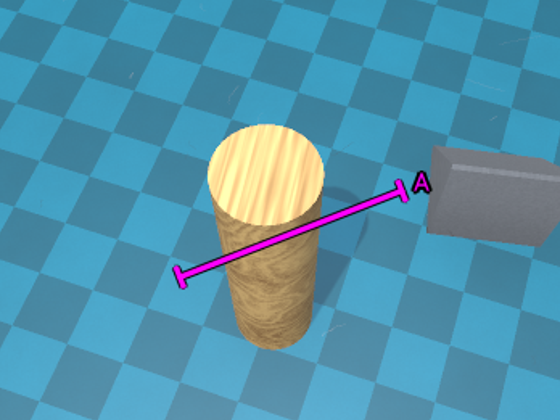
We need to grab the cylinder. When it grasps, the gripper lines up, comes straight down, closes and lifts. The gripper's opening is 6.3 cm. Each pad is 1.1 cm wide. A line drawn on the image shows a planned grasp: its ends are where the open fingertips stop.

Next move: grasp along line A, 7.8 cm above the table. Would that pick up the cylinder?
Yes
